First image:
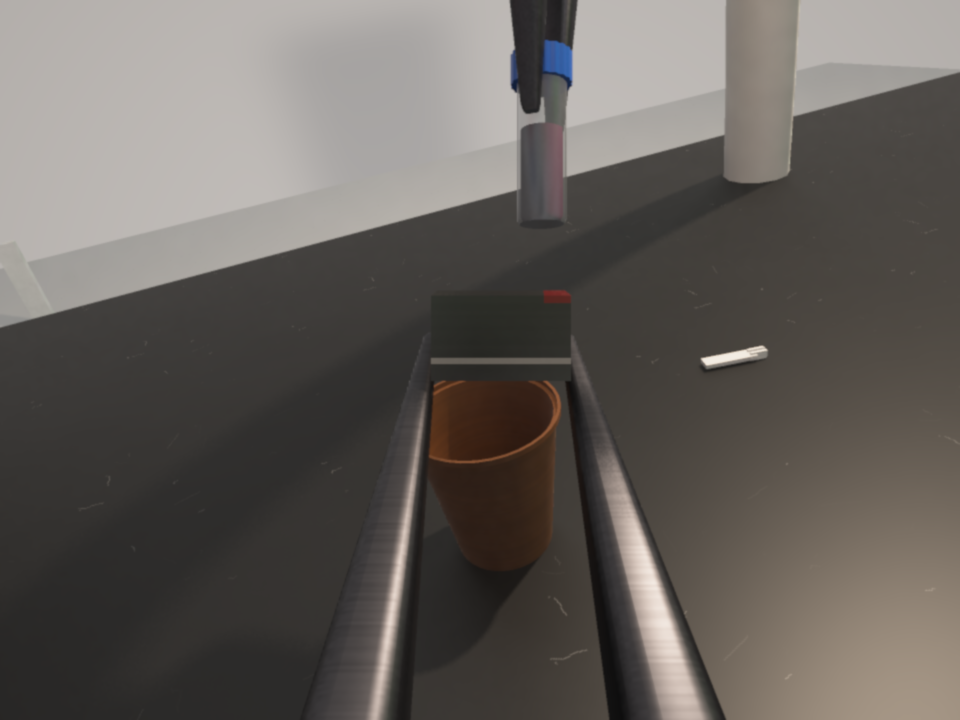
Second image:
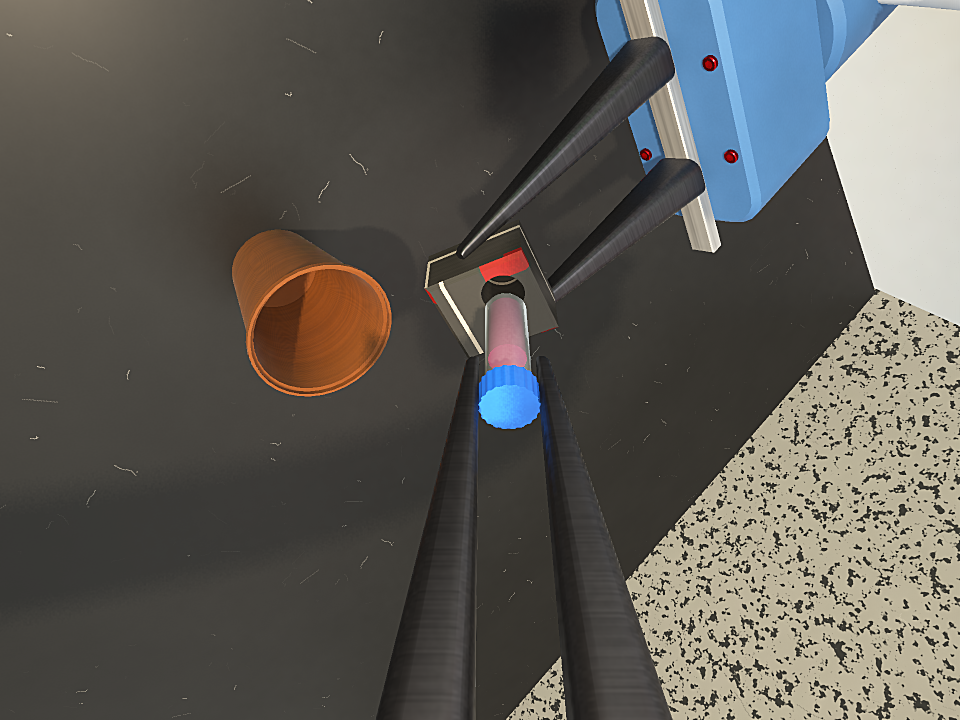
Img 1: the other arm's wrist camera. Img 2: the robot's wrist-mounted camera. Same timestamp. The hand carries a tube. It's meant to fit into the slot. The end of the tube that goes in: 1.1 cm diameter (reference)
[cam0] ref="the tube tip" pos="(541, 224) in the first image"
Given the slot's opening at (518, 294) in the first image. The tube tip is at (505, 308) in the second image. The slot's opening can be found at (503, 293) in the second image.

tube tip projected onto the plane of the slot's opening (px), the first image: (541, 293)
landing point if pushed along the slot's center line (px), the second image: (504, 277)
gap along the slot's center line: 15.4 mm
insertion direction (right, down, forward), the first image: [0.00, 1.00, -0.01]
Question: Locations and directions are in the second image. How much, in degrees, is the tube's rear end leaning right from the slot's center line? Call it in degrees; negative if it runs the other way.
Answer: 0
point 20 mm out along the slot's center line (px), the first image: (518, 206)
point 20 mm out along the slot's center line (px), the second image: (504, 336)
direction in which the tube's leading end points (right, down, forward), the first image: [0.00, 1.00, -0.01]
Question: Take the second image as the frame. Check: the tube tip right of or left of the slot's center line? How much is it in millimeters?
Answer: 0.5 mm right
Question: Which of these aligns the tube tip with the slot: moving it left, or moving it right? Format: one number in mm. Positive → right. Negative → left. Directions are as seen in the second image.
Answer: -0.5
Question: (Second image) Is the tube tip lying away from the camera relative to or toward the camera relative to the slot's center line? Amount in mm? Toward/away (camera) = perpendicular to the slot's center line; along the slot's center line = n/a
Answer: 5.7 mm toward
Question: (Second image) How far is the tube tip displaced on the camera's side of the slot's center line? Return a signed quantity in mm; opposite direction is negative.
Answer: 5.7
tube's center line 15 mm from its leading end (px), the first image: (541, 156)
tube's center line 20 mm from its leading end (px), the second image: (507, 356)
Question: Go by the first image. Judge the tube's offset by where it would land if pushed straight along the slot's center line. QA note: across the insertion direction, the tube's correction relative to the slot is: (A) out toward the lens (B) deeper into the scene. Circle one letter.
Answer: B
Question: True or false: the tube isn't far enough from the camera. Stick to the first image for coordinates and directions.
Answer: True
